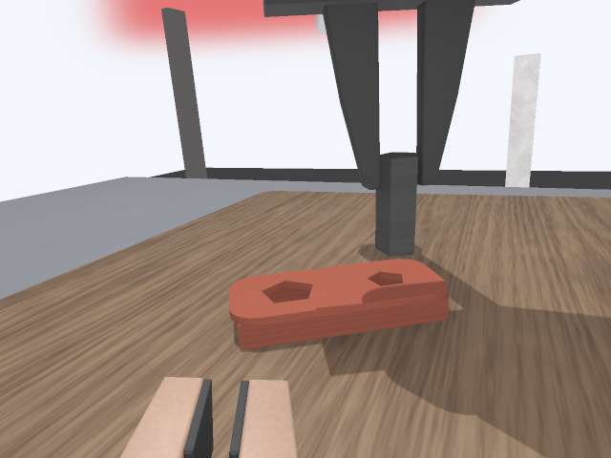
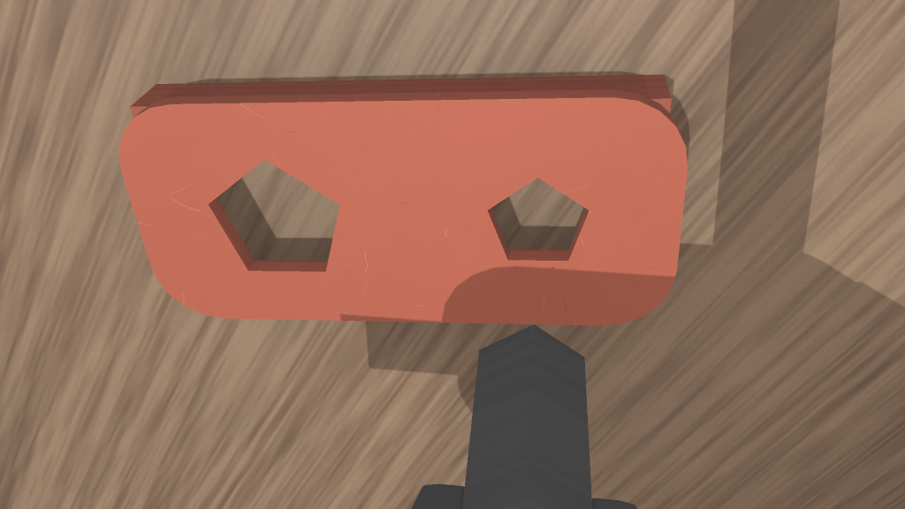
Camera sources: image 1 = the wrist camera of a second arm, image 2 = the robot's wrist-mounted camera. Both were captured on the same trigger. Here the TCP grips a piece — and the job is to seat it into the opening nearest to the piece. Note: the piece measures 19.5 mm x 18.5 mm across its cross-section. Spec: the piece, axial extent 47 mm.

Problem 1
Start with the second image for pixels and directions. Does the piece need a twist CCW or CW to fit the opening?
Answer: It needs a 4° twist CCW.
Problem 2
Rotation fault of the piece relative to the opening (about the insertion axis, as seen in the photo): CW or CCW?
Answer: CW
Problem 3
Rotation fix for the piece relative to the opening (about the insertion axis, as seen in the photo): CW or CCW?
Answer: CCW
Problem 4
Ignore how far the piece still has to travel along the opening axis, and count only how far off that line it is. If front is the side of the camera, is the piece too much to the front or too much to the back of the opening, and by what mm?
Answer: Too much to the back, 17.2 mm.
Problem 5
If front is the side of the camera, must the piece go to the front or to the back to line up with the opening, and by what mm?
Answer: To the front, 17.2 mm.
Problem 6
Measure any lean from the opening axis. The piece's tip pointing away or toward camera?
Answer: toward
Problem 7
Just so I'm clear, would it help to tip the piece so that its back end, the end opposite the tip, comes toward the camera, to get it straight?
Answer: Yes
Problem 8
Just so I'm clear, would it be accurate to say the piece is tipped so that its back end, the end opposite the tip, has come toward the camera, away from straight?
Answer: No
